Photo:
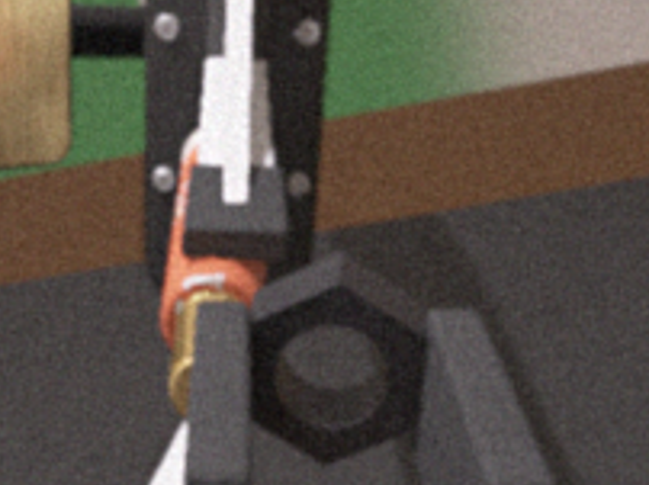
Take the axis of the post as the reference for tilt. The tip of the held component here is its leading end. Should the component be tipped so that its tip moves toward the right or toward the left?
Its tip should move toward the left.
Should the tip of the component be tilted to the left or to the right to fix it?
The tip should be tilted to the left.
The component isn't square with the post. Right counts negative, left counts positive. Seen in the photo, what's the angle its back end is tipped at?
6°
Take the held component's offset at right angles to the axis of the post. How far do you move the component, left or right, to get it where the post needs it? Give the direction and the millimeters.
13.5 mm left
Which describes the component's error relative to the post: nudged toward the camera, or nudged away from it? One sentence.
It's nudged toward the camera.
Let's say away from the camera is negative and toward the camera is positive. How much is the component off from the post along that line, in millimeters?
+15.1 mm
